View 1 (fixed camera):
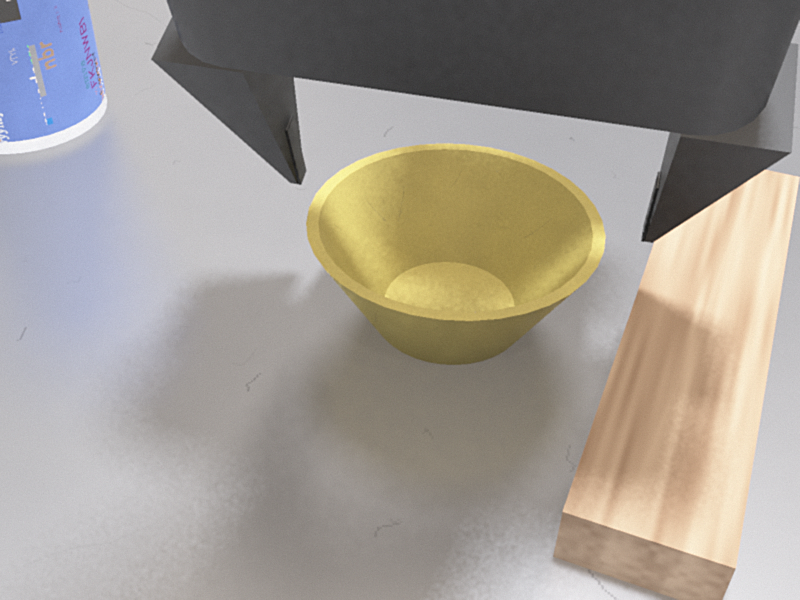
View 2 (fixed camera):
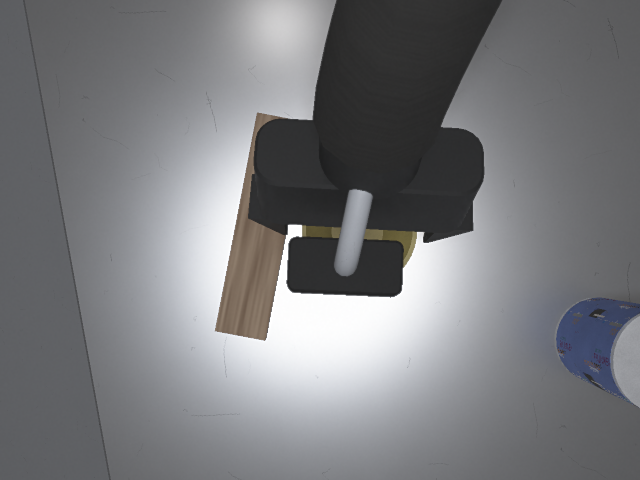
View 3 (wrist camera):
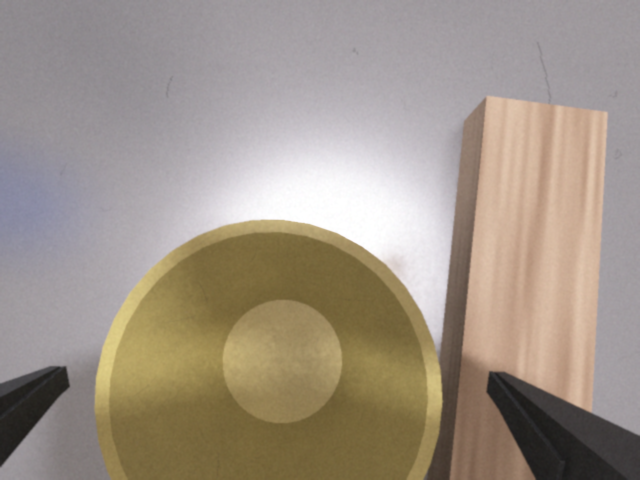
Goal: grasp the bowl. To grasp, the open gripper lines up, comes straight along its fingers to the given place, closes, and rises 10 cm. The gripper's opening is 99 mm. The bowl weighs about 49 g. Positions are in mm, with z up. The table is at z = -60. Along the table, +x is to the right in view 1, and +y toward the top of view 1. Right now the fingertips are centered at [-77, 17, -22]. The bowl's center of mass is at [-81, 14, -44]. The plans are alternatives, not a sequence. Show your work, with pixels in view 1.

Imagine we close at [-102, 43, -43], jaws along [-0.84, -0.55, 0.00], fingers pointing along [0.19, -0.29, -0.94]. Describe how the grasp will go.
Open fingertips: [243, 262] and [503, 168]
Their height above the table: 17 mm
Way in: clear.
The fingers overlap it by 19 mm from their tips.
They only catch its edge, so the first finger pushes it aside.
Answer: A finger catches its edge, and pushes it aside.

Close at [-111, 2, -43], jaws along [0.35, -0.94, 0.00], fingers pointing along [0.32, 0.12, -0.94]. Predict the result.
Open fingertips: [302, 199] and [409, 411]
Their height above the table: 17 mm
Way in: clear.
The fingers overlap it by 19 mm from their tips.
They only catch its edge, so the first finger pushes it aside.
Answer: A finger catches its edge, and pushes it aside.

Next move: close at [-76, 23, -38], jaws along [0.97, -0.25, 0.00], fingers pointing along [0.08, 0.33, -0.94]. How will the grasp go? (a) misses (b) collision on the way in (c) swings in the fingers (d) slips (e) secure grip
Open fingertips: [312, 213] and [632, 267]
Their height above the table: 22 mm
Way in: clear.
The fingers overlap it by 15 mm from their tips.
Width at the pads: 84 mm
Once gripped, the pads press on it head-on.
Weight: about 49 g
Center of mass: [451, 272]
The pads can hold that.
Answer: e

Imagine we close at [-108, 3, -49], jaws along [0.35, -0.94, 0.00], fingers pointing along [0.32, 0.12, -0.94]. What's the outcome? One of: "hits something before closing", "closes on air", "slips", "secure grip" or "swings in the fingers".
Open fingertips: [311, 212] and [419, 423]
Their height above the table: 11 mm
Way in: clear.
The fingers overlap it by 26 mm from their tips.
They meet a corner or a slope.
That's too steep for friction to hold.
Answer: slips

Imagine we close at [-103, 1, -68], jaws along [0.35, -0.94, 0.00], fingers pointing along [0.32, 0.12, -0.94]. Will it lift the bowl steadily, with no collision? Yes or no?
Open fingertips: [329, 261] and [438, 476]
Their height above the table: -8 mm
Way in: a finger hits the table at [420, 465].
Answer: No
